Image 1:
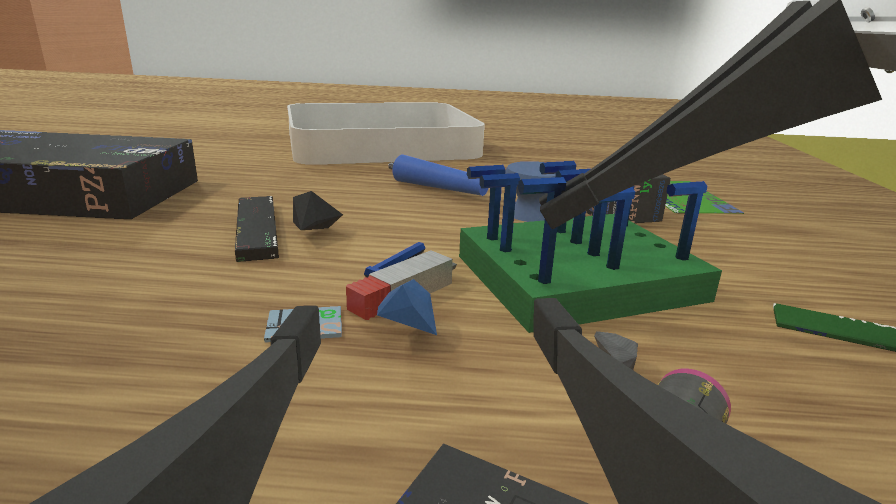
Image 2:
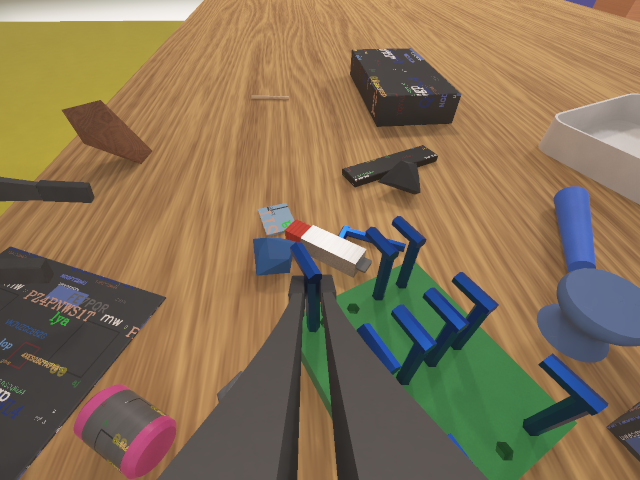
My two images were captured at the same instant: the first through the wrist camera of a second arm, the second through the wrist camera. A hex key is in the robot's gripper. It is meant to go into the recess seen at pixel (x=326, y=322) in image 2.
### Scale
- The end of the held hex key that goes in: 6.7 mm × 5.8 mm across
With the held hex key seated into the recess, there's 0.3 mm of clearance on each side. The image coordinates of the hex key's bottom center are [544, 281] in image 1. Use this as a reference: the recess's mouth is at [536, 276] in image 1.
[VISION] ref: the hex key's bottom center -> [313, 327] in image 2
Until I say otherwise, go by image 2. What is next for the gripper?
Roll the hex key 3° counterclockwise, as seen from its top. Move the hex key 7 mm right and 4 mm away from the camera. Then guide it straight in.
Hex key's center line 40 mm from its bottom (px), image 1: [554, 197]
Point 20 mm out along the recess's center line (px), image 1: [540, 237]
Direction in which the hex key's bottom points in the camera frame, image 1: [-0.03, 0.92, 0.39]
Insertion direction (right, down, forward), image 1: [-0.03, 0.92, 0.39]
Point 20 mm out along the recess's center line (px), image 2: [327, 301]
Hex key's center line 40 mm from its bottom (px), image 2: [312, 281]
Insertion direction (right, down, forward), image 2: [-0.01, 0.68, 0.74]
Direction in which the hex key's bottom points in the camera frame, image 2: [-0.01, 0.68, 0.74]
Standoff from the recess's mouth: 1 mm
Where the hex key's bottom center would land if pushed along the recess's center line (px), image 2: [313, 328]
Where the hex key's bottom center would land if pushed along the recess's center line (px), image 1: [544, 284]
